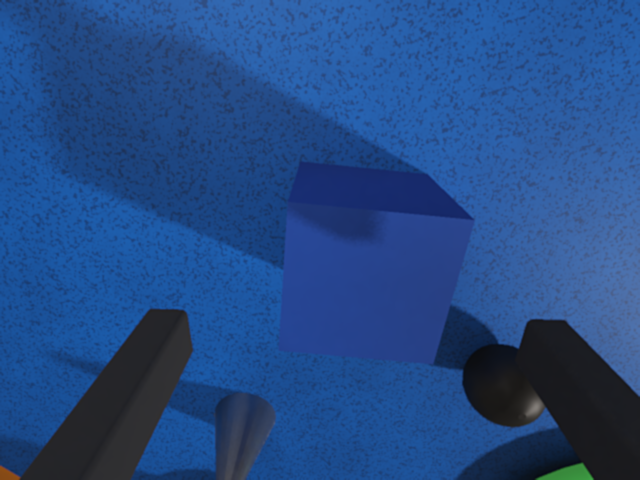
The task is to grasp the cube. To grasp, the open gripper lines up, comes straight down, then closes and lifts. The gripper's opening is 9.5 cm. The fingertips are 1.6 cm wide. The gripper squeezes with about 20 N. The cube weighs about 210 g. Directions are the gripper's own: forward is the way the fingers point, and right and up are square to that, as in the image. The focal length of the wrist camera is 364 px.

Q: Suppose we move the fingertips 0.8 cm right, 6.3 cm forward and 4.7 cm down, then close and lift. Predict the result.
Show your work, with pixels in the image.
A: Open fingertips: [260, 325] and [450, 330]
Their height above the table: 2.5 cm
Way in: clear.
Between the pads: nothing. They close 0.3 cm to the side of it.
Answer: The fingers miss it, and close on air.
